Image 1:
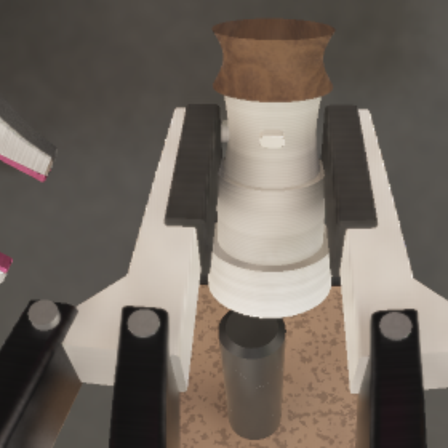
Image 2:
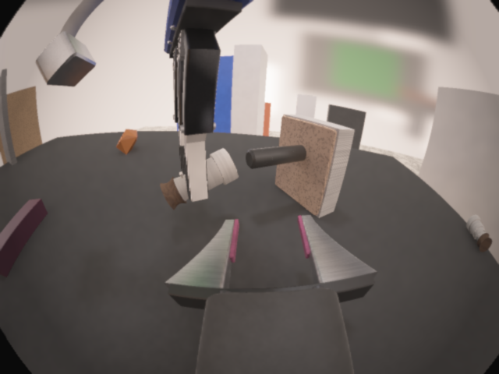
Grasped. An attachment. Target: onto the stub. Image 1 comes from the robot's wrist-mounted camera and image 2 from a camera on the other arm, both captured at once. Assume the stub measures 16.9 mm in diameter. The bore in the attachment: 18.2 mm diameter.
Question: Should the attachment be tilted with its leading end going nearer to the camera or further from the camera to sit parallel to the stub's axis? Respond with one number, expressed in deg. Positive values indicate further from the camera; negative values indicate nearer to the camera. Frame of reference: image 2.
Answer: 8
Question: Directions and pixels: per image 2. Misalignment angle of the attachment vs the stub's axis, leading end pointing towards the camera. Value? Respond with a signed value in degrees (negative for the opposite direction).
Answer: 8
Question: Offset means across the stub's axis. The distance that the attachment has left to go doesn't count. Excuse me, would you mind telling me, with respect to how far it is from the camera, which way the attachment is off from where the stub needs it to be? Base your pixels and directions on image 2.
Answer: Too far from the camera
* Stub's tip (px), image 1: [251, 326]
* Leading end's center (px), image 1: [269, 282]
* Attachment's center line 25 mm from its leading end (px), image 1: [271, 185]
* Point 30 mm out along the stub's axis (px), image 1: [249, 251]
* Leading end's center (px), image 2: [230, 163]
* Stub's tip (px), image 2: [248, 159]
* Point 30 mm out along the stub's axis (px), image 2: [214, 164]
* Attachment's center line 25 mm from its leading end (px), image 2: [203, 177]
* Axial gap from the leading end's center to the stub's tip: 15 mm
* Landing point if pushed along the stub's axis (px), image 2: [246, 160]
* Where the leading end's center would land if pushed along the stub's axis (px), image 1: [269, 317]
